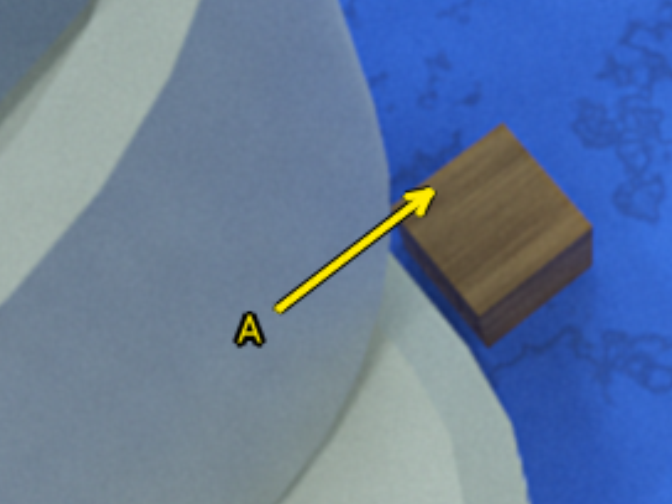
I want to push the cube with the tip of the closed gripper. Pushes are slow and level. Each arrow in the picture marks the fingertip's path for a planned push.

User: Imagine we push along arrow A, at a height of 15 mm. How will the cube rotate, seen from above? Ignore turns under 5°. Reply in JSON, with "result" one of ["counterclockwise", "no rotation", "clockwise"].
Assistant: {"result": "clockwise"}
